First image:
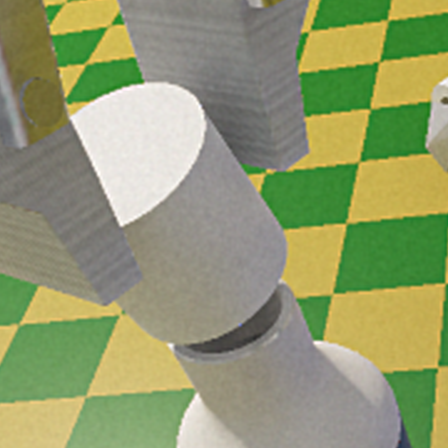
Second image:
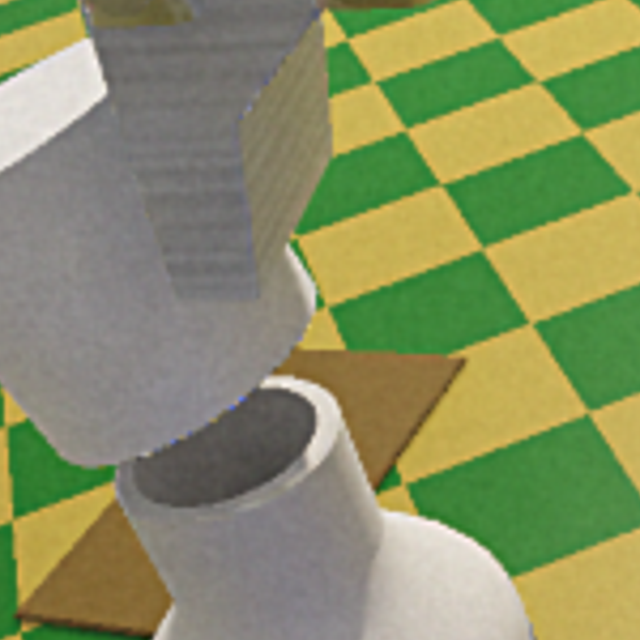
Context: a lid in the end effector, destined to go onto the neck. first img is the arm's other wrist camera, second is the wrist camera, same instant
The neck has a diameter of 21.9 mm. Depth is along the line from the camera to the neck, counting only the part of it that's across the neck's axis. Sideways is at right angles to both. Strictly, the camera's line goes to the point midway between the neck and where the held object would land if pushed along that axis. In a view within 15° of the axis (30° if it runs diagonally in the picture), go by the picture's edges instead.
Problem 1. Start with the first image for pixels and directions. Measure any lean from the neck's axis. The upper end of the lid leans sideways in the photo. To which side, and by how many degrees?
Left, 10°
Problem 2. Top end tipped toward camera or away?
toward
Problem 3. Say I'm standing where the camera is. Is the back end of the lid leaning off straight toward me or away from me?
Toward
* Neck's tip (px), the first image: (229, 314)
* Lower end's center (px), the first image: (209, 273)
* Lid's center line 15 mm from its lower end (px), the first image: (153, 206)
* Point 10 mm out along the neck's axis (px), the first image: (205, 266)
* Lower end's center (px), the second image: (187, 367)
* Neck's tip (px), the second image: (224, 444)
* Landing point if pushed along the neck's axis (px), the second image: (224, 444)
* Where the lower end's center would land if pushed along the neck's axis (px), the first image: (229, 314)
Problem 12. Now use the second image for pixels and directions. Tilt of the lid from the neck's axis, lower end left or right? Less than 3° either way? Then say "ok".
Right
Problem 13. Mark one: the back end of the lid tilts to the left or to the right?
left
